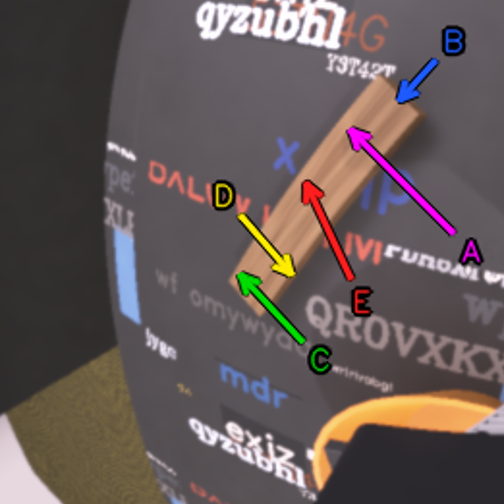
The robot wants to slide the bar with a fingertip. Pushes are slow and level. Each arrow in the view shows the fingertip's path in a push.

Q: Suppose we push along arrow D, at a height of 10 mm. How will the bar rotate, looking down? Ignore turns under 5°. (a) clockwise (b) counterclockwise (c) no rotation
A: b
